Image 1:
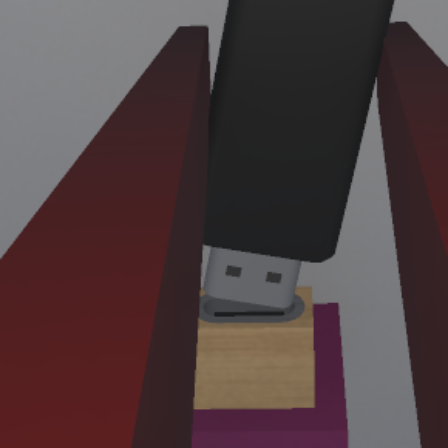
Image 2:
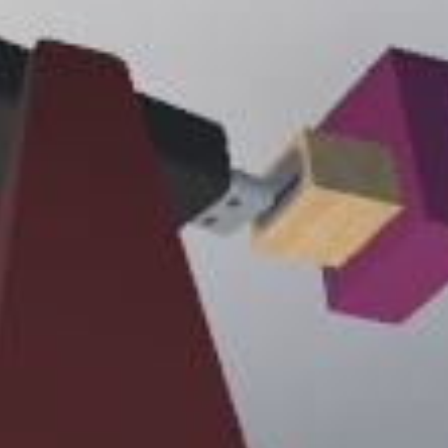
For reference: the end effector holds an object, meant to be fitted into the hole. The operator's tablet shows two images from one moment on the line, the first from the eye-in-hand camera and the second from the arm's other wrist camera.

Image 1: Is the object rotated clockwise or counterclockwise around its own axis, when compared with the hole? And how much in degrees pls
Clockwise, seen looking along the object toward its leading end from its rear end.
counterclockwise, 0.2 degrees
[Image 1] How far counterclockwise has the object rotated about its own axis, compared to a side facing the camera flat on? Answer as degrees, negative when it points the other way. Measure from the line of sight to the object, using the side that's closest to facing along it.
6.4
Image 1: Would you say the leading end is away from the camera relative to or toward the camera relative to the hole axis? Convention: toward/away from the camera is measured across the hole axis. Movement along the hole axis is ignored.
toward
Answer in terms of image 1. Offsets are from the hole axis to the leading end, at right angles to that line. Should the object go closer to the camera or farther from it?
Farther
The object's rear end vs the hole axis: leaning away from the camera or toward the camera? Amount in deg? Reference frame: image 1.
toward, 0.6 degrees
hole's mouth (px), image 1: (249, 307)
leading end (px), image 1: (247, 296)
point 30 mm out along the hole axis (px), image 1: (239, 16)
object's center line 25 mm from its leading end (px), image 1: (298, 53)
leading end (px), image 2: (249, 210)
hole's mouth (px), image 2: (278, 188)
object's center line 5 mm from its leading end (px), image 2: (205, 194)
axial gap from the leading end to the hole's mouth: 3 mm
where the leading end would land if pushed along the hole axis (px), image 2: (282, 217)
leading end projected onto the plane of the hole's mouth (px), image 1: (248, 327)
